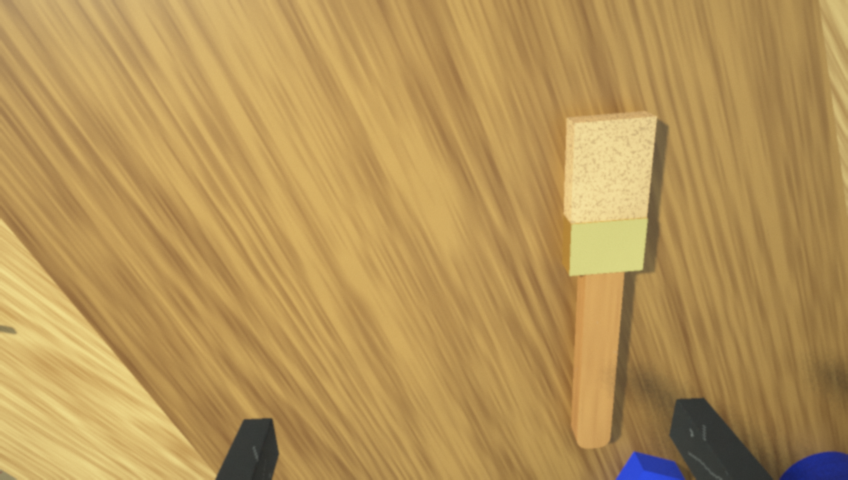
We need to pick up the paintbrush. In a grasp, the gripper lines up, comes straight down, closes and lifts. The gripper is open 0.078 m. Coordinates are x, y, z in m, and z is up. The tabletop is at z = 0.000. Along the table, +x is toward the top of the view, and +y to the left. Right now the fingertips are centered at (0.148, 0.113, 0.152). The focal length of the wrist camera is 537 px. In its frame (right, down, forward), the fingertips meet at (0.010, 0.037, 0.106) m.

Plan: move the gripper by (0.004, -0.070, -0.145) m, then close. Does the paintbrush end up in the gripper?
Yes.

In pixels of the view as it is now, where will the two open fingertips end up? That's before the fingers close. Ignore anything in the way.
(507, 185) and (682, 178)

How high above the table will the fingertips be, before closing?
0.007 m
